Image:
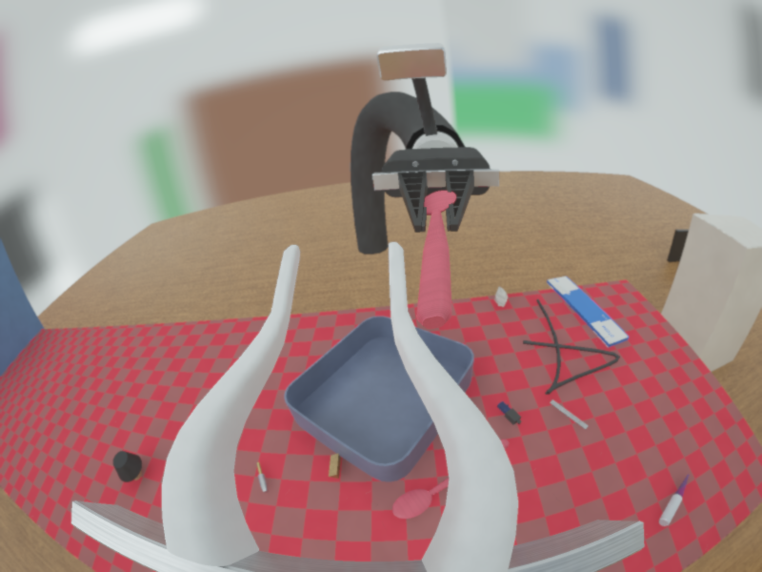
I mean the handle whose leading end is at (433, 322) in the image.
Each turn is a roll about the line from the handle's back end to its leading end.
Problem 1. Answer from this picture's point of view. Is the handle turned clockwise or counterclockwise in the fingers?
counterclockwise

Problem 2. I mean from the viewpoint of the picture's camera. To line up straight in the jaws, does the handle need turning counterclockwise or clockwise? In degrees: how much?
clockwise, 17 degrees

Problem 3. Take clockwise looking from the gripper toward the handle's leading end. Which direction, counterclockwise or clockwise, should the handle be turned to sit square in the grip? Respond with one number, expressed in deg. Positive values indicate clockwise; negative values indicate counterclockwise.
-17

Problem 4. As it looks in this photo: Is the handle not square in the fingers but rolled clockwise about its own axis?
no

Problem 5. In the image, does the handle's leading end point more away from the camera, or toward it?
toward
